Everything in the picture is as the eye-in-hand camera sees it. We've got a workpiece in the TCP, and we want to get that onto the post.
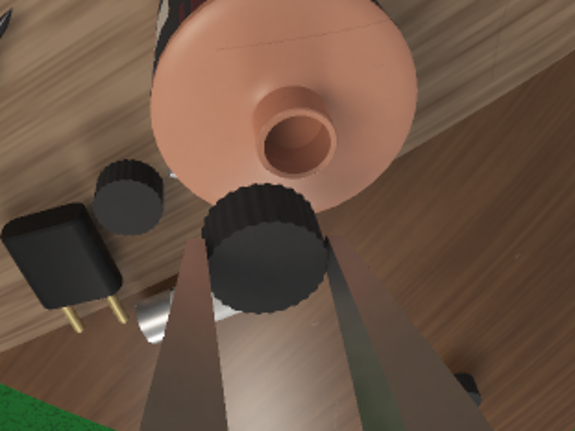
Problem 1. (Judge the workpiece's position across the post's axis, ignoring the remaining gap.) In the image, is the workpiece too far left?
Yes

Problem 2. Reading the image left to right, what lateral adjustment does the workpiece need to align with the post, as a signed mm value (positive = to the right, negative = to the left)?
+11.4 mm

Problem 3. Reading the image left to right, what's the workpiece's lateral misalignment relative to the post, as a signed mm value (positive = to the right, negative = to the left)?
-11.4 mm

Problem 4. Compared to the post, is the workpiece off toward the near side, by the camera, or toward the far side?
Toward the far side, 10.6 mm.

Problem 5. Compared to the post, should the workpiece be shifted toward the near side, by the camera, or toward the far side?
Toward the near side, 10.6 mm.

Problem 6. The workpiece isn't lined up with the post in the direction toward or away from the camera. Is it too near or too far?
Too far
